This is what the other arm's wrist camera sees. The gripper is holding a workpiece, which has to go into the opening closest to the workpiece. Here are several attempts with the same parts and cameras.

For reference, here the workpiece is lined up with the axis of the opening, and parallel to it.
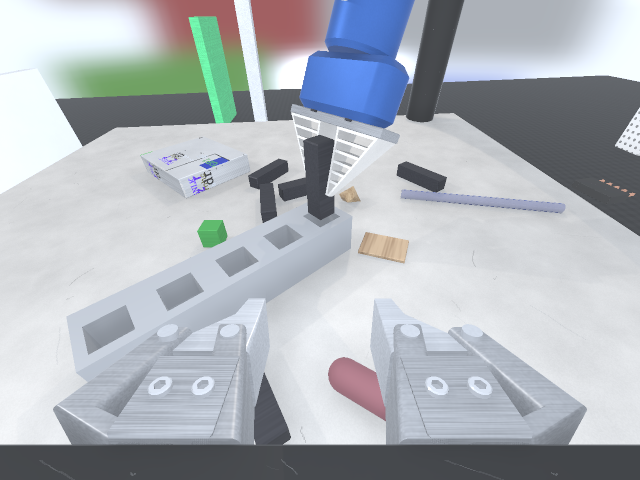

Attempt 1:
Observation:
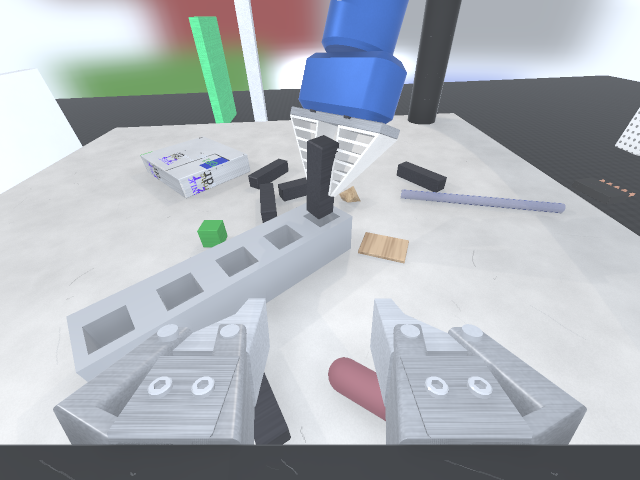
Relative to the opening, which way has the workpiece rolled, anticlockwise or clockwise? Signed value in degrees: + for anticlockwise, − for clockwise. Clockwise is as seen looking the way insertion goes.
0.0

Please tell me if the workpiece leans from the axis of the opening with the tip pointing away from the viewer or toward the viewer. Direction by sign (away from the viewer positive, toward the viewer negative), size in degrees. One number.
5.5

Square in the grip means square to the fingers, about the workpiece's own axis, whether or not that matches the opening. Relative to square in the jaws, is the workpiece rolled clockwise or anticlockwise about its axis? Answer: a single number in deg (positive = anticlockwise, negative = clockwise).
-0.1

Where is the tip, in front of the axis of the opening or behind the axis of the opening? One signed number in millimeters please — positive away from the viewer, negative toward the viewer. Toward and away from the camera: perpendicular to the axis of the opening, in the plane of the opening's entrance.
1.5
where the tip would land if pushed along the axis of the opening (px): x=319, y=215
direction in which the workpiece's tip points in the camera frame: [-0.04, 0.71, 0.70]

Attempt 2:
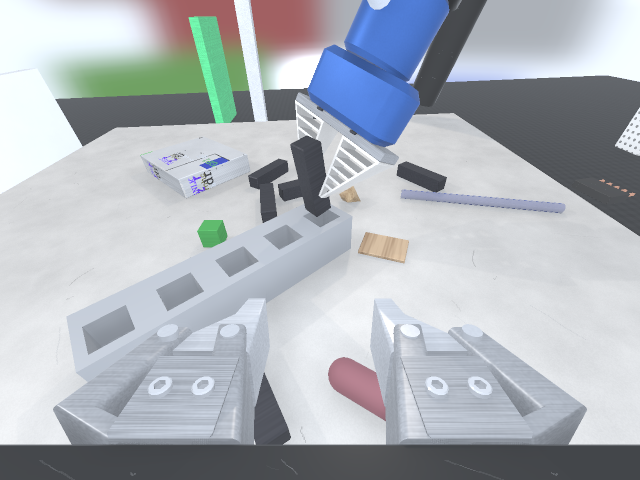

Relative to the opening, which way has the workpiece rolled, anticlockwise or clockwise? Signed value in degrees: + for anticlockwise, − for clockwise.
-1.9

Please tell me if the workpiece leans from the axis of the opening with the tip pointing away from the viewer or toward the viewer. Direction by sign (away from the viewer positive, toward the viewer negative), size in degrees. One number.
7.8

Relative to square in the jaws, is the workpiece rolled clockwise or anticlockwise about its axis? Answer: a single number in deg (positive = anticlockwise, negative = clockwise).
2.5

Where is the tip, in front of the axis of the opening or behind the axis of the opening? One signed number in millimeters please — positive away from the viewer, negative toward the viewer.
6.7
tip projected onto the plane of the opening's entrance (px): x=318, y=211
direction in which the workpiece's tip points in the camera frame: [0.14, 0.67, 0.72]

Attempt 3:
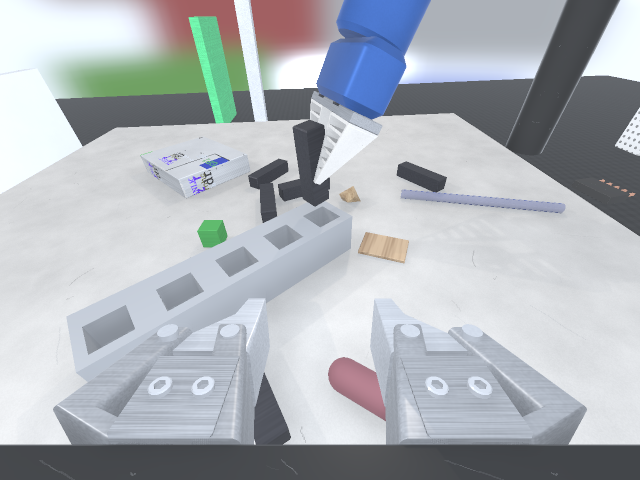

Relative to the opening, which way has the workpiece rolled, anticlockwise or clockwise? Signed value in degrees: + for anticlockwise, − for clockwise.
-0.2

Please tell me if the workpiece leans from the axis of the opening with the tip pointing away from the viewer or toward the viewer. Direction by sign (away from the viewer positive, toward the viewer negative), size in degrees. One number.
4.6

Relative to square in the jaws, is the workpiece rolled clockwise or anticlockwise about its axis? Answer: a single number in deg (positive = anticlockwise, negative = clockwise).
25.5

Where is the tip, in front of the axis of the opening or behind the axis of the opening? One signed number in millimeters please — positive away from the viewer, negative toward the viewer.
6.7
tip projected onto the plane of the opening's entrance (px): x=316, y=212
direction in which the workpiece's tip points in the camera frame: [0.08, 0.72, 0.69]

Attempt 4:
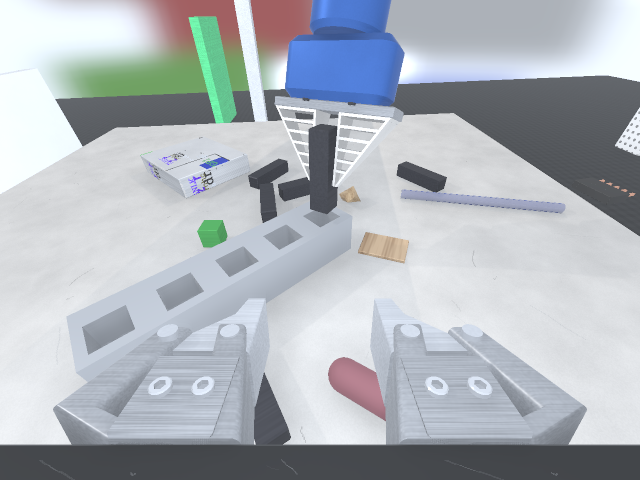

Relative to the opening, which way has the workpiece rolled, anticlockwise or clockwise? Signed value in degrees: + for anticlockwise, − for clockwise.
17.5

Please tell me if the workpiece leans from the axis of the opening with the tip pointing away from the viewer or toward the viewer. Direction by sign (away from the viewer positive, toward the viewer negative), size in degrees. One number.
-3.4

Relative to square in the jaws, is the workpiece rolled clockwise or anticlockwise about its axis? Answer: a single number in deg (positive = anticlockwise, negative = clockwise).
0.4

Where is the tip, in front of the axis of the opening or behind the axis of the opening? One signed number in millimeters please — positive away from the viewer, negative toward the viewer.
-5.9
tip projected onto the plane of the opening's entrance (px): x=324, y=220
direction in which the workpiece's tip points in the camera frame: [0.00, 0.81, 0.58]

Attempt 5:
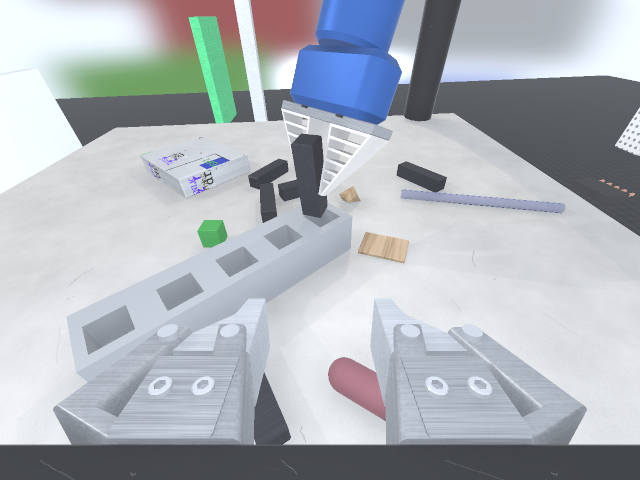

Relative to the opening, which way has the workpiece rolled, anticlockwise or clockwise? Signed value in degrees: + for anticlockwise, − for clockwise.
26.1

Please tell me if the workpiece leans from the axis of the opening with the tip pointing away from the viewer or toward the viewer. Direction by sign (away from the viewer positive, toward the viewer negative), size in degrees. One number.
6.5

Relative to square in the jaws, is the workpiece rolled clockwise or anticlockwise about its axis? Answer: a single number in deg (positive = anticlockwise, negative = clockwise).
25.9

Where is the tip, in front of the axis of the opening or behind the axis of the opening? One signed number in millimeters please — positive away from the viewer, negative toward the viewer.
-2.4
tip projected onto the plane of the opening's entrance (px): x=315, y=218
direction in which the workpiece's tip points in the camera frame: [0.09, 0.69, 0.71]
